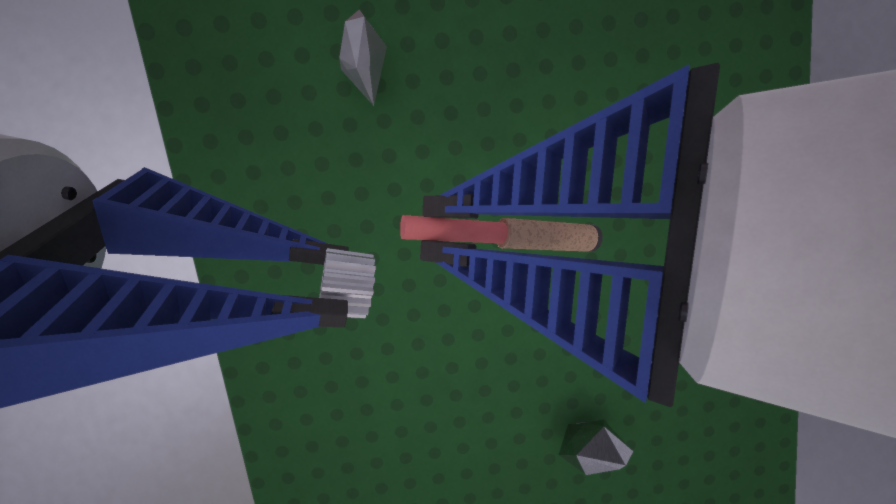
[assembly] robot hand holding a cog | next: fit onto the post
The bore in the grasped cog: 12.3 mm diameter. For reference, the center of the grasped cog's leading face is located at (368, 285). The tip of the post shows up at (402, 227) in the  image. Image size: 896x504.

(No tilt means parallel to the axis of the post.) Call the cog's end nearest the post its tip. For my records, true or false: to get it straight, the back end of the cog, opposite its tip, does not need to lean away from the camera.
False
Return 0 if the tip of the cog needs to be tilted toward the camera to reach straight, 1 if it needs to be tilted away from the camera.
0
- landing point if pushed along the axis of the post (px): (395, 285)
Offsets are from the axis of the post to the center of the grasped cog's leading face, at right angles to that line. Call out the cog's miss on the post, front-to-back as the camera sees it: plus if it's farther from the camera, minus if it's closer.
+13.2 mm
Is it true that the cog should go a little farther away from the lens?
No
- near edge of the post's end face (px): (405, 226)
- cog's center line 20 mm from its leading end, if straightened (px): (325, 286)
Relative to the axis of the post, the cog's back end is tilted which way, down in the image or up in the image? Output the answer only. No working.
up
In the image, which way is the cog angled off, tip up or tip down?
Tip down
